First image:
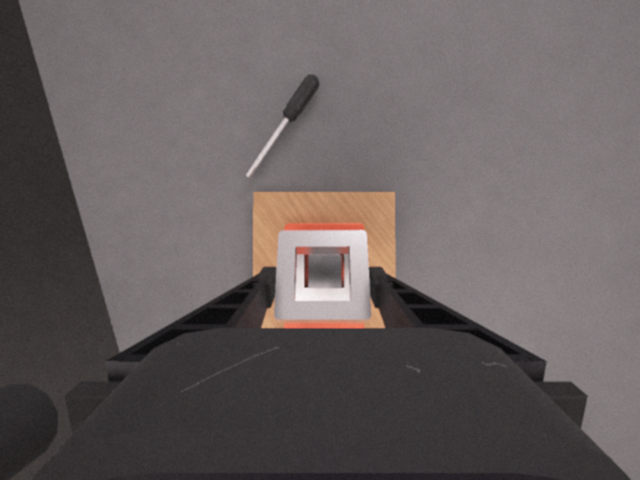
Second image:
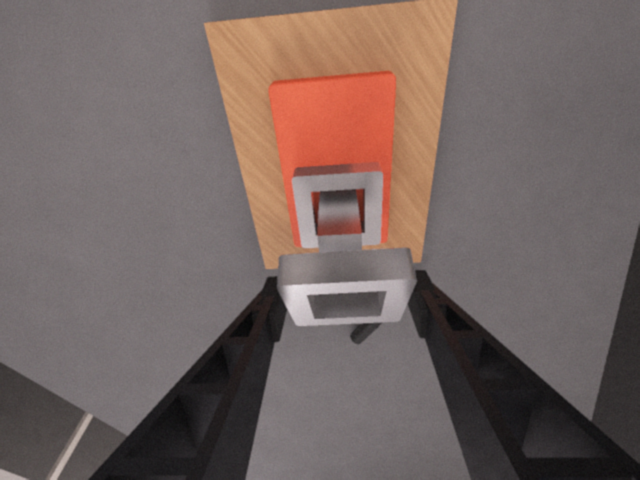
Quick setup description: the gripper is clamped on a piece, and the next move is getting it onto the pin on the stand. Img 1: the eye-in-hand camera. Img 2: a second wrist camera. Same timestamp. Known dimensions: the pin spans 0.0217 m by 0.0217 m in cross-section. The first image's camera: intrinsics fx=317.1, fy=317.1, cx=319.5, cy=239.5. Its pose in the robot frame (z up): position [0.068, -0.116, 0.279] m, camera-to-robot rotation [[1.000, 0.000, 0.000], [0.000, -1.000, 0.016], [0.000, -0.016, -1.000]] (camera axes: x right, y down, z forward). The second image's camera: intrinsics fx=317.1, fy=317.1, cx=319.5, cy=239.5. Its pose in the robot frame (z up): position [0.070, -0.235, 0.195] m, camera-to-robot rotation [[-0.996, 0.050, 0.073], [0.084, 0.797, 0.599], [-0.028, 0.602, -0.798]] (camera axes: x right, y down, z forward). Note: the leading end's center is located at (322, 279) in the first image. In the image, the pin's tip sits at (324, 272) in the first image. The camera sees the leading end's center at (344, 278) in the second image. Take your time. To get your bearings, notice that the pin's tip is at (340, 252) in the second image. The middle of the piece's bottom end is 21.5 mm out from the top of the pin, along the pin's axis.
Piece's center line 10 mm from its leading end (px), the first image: (322, 274)
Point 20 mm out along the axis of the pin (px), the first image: (325, 274)
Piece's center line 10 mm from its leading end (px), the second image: (346, 299)
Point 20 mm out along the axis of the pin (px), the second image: (341, 279)
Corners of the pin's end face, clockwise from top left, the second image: (317, 236), (361, 233), (362, 267), (320, 268)
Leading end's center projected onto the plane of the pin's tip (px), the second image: (343, 248)
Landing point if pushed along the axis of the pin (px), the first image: (322, 275)
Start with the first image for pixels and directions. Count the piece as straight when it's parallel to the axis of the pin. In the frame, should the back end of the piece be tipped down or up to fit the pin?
down
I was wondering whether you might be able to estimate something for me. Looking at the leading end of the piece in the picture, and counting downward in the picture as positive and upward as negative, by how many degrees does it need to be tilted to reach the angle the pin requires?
-21.7°
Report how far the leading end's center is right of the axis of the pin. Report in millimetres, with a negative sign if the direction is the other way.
-1.7
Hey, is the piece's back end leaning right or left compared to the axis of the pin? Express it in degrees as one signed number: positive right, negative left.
-0.9
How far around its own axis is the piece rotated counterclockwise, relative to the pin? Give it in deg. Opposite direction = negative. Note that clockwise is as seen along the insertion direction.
0.0
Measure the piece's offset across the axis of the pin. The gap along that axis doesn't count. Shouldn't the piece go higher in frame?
Yes
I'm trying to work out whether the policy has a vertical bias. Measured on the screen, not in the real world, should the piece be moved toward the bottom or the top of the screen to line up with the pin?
Top
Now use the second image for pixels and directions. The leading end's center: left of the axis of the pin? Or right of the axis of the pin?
Right
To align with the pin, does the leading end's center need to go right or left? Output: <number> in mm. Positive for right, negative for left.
-1.6
